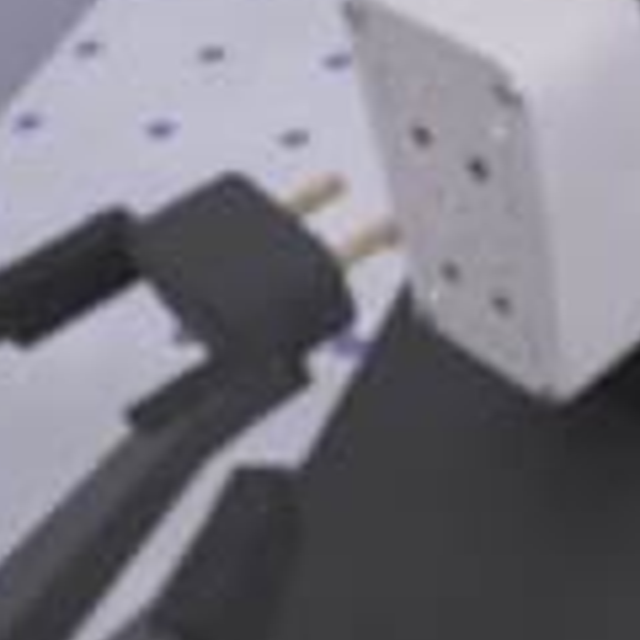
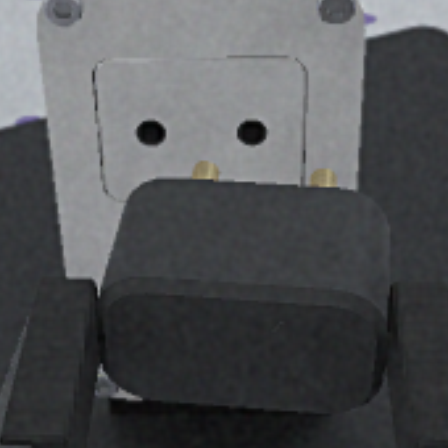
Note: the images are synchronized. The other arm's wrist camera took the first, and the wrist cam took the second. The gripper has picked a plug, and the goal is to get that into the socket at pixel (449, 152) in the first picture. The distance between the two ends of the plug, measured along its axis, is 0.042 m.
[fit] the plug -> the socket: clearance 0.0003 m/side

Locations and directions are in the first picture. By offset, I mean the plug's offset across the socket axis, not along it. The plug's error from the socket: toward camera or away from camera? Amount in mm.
Toward camera, 15.3 mm.
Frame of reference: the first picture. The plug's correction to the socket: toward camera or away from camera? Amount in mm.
Away from camera, 15.3 mm.
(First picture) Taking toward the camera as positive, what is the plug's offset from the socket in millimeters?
15.3 mm
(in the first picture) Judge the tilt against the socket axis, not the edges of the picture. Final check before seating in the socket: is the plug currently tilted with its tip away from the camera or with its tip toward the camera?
It is tilted with its tip 6° toward the camera.
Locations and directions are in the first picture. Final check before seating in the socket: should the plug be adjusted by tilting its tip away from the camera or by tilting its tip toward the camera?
It should be adjusted by tilting its tip 6° away from the camera.
